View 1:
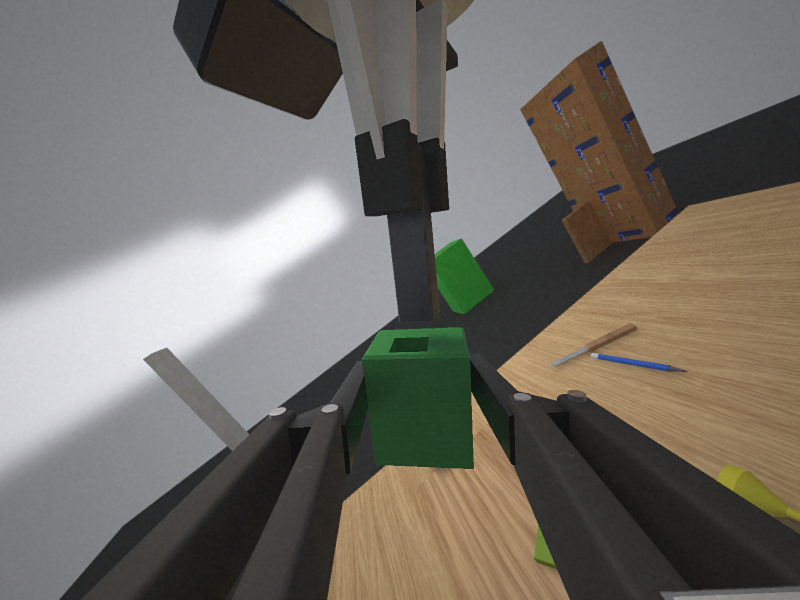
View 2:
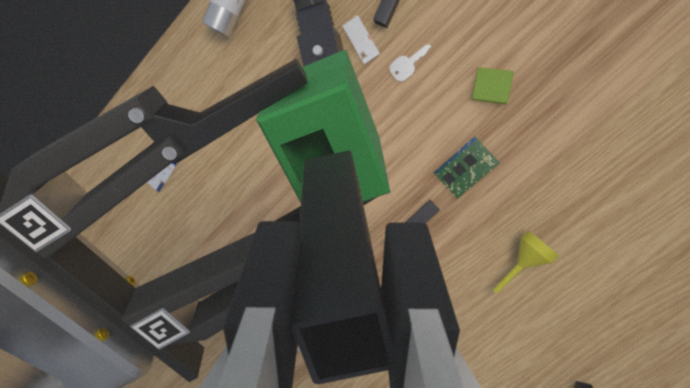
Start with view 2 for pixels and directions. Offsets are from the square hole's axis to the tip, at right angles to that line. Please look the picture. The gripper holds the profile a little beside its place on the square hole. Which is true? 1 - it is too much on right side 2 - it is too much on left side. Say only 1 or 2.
1

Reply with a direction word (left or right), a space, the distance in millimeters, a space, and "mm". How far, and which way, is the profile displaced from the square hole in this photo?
right 8 mm

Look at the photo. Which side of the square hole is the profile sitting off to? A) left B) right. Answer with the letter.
B

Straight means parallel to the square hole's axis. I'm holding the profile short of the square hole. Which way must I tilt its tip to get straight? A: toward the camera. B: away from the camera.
A

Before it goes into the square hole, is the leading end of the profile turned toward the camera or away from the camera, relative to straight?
away

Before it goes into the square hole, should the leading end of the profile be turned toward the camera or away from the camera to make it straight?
toward

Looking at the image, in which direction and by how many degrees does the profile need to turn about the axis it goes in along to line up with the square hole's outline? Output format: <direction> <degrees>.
counterclockwise 9.3

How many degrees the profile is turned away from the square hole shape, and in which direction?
9.3° clockwise

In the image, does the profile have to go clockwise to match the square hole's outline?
No.

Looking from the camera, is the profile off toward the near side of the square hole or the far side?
Far side

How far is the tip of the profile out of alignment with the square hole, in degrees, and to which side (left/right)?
2.8 degrees, left

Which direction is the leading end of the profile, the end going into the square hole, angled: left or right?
left

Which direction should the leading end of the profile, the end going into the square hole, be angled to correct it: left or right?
right

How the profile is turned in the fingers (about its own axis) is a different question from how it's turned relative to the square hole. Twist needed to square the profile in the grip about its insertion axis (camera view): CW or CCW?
CW

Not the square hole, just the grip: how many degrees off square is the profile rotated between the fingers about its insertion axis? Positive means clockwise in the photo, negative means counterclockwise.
-13.1°

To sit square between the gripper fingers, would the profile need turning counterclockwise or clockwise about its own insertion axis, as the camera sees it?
Clockwise
